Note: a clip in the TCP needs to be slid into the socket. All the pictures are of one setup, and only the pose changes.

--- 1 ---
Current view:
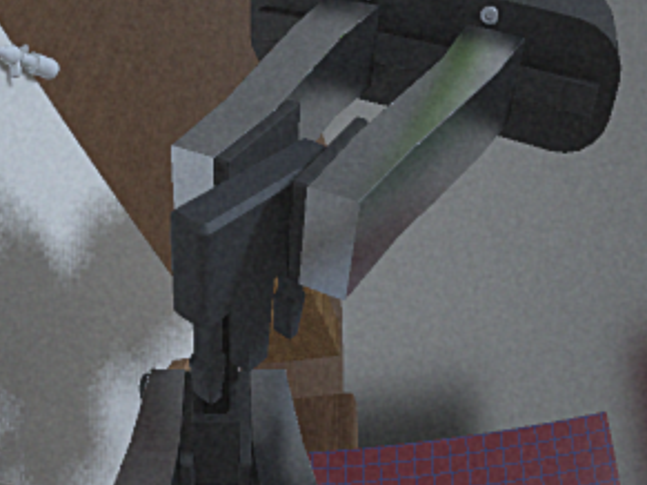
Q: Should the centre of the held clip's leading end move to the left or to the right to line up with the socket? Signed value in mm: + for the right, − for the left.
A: -6.2

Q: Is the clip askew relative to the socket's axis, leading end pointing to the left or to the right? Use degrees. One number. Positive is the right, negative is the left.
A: -1

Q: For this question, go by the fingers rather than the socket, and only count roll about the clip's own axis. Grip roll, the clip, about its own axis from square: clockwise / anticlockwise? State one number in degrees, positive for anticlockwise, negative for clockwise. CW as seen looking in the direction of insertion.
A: -12

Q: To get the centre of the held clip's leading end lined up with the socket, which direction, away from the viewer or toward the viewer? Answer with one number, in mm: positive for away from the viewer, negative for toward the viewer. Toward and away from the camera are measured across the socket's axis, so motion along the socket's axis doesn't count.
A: +3.4

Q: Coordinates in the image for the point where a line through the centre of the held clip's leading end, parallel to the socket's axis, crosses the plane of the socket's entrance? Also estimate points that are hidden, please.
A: (248, 368)

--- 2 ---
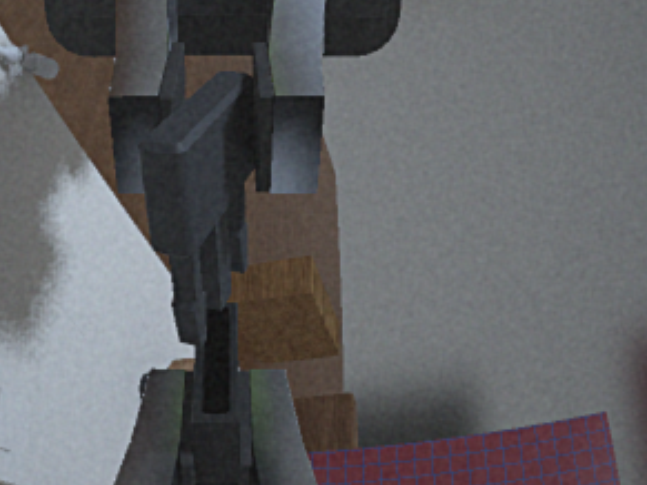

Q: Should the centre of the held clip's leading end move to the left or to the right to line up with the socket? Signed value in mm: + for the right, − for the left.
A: -0.1

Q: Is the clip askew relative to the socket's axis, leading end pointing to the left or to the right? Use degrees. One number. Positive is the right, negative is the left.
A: +2

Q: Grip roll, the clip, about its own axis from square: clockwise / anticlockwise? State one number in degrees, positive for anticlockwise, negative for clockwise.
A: -21

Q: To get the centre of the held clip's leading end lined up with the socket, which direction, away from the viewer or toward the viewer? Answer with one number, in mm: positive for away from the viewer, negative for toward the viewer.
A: -5.4

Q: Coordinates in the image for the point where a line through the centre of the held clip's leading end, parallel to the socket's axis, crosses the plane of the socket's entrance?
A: (216, 336)

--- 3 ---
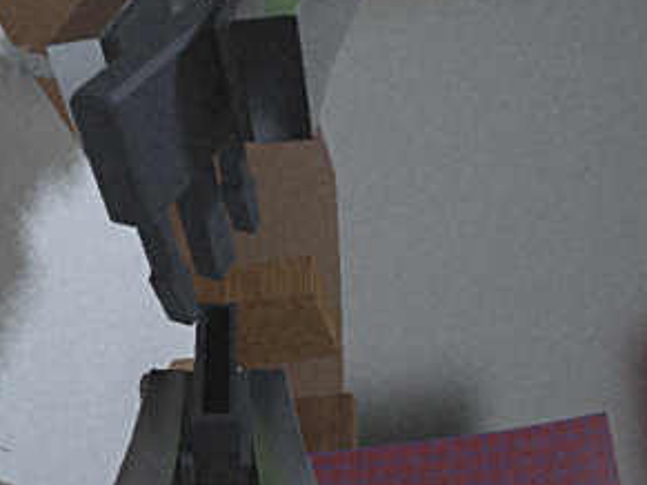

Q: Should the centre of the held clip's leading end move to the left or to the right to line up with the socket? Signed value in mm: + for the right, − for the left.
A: -0.5

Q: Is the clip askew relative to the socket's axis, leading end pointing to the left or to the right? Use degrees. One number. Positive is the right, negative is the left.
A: +10

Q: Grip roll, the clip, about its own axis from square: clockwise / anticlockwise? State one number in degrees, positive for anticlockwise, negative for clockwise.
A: -18

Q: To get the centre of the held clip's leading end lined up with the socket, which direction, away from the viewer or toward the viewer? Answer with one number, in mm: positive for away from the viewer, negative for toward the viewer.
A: +3.6

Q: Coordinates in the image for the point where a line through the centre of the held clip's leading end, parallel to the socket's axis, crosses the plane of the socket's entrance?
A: (218, 369)

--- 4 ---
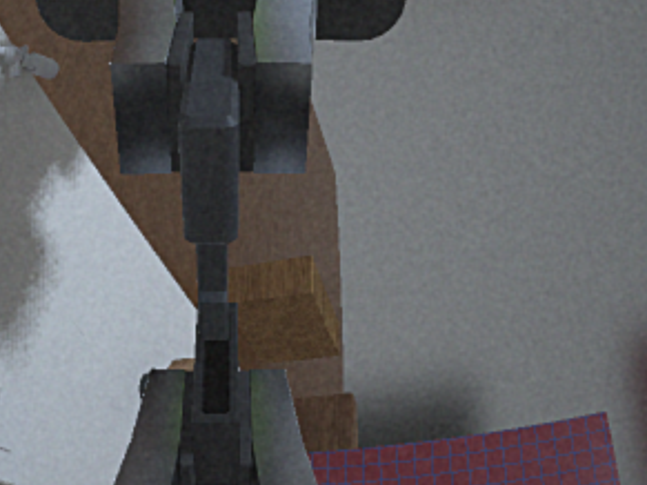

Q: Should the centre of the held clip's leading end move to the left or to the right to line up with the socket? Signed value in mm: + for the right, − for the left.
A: 0.0

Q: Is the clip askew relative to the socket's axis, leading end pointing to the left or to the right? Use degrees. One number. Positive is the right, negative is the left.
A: 0

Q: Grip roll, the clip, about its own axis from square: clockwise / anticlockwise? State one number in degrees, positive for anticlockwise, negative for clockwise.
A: 0

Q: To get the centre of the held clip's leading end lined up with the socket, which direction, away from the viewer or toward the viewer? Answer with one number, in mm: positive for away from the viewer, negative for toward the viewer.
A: 0.0

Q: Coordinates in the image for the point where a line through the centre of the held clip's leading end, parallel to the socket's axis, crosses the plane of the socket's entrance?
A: (216, 355)
